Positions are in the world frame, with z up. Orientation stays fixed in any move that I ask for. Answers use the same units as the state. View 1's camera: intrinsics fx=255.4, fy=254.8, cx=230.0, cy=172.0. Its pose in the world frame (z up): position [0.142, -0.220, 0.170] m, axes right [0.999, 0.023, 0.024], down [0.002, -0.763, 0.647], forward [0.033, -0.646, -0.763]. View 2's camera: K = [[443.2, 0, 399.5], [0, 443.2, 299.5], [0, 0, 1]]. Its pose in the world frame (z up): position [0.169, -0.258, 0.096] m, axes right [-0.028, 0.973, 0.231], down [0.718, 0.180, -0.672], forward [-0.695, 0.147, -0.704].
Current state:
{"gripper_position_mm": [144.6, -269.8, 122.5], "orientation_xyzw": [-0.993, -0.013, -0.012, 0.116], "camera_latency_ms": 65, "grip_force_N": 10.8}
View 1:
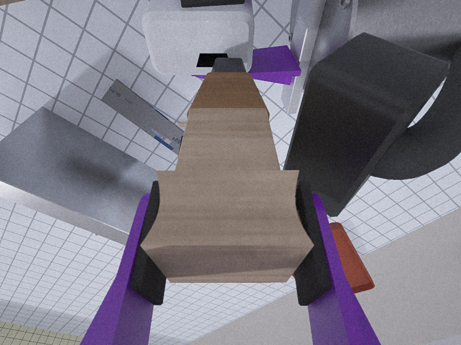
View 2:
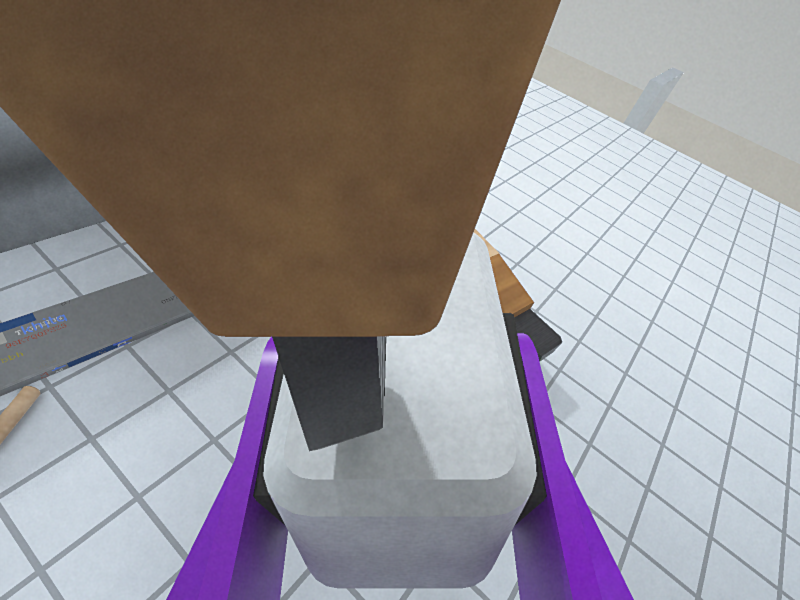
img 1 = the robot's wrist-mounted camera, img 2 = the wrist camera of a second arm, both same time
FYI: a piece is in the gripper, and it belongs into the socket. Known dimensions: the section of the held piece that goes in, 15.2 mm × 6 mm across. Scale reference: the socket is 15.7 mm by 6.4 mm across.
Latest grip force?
10.8 N
